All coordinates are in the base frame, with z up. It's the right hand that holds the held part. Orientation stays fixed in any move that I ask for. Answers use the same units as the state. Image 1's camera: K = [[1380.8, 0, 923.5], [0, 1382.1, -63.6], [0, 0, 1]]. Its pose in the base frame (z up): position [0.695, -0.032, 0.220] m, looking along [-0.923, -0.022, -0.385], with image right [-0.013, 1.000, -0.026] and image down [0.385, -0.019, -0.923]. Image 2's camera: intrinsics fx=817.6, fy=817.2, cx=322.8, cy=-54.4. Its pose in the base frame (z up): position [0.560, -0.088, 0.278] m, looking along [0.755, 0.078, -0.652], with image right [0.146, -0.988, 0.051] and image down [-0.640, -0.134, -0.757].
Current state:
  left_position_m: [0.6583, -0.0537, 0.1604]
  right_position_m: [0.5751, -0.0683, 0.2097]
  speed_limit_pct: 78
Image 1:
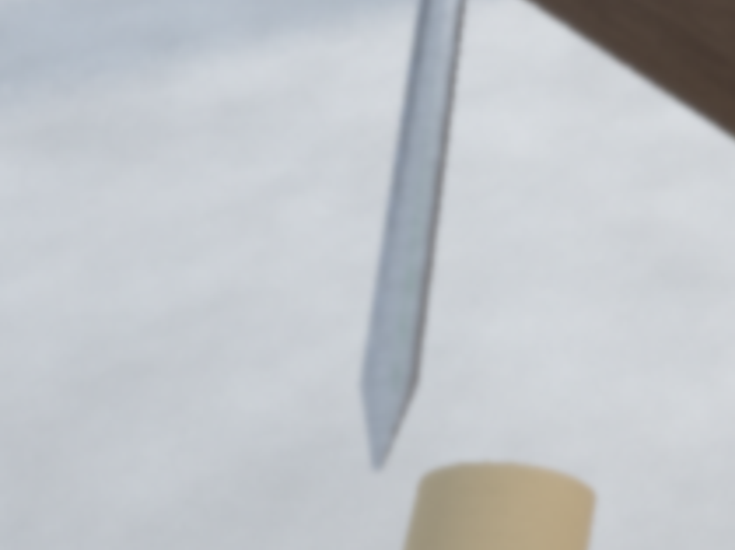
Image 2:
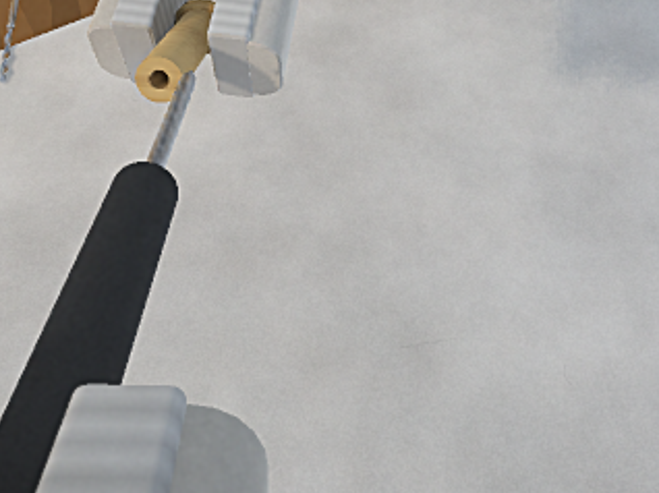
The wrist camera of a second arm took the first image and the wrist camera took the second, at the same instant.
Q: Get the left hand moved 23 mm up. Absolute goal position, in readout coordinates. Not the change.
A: [0.6583, -0.0537, 0.1834]
